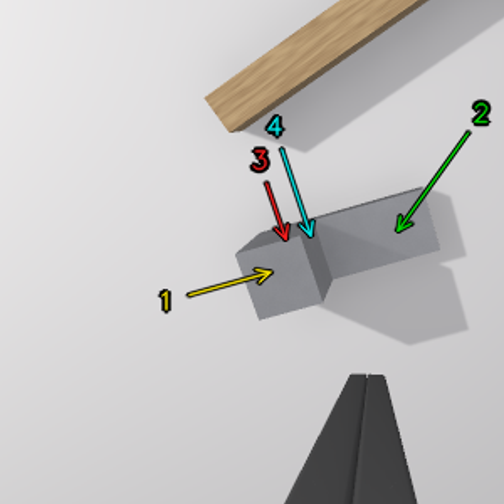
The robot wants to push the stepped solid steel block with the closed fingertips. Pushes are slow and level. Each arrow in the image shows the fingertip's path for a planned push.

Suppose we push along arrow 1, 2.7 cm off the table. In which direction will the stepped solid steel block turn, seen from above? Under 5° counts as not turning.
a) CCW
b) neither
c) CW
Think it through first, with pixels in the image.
The push goes from [188, 295] to [270, 272].
In the image, it goes mostly right.
The center of mass is at [314, 256]. Projected to the push's height, it's at [311, 261].
The push's line passes through the center of mass.
Pushing right, through the center of mass, slides it with almost no turn.
Answer: b
